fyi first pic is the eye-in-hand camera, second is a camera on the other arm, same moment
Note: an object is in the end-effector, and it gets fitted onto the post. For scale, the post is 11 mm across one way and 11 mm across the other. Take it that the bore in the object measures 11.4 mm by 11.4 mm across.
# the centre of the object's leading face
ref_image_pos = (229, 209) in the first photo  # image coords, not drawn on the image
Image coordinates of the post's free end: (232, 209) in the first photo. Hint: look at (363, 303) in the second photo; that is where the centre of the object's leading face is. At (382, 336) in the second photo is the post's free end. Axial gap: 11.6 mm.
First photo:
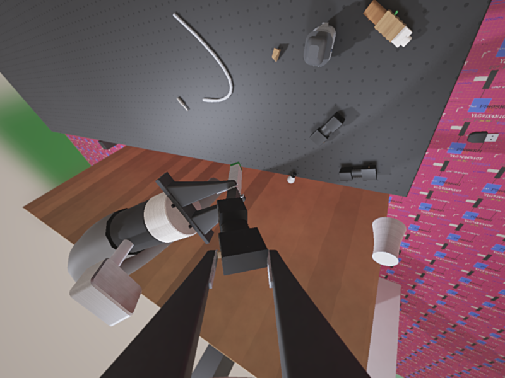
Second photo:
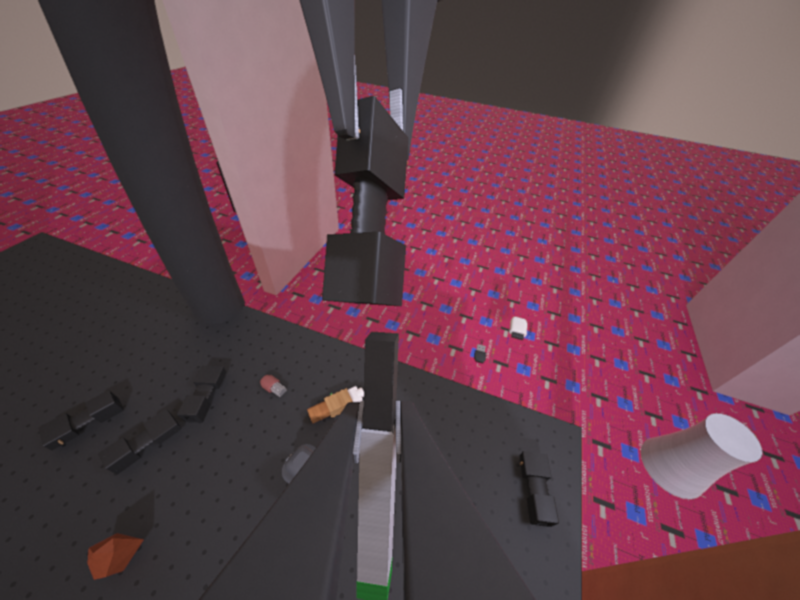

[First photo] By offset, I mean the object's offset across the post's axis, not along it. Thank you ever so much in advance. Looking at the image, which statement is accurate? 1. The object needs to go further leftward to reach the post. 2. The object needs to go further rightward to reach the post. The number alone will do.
2
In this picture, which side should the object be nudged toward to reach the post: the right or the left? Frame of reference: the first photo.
It should be nudged toward the right.
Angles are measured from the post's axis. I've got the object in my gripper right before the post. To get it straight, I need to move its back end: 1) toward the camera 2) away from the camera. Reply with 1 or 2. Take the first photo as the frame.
2
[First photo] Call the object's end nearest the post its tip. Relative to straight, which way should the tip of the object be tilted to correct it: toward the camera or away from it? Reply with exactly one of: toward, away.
toward
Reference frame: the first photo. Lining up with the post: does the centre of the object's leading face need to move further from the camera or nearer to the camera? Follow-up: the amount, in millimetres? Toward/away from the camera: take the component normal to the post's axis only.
7.9 mm further
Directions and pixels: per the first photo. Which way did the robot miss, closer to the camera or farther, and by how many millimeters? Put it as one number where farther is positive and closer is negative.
-7.9 mm
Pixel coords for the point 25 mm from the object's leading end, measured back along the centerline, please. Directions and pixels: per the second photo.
(368, 237)
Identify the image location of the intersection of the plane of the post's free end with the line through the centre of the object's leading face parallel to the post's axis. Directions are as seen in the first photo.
(230, 202)
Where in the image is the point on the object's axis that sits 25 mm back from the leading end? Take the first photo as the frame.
(234, 224)
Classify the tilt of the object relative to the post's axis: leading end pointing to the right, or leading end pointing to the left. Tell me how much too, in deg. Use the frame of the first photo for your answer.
11° left
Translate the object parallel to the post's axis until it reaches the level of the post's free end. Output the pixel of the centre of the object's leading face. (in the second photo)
(362, 333)
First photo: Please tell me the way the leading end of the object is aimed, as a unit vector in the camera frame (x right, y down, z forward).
[-0.25, -0.40, 0.88]
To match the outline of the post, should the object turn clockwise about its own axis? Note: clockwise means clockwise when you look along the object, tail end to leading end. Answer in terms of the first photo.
no
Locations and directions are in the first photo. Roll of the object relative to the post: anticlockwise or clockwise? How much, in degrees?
19° clockwise
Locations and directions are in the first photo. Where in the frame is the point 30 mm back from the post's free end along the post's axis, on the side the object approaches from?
(230, 229)
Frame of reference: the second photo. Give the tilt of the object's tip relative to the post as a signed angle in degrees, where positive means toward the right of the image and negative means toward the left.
-3°
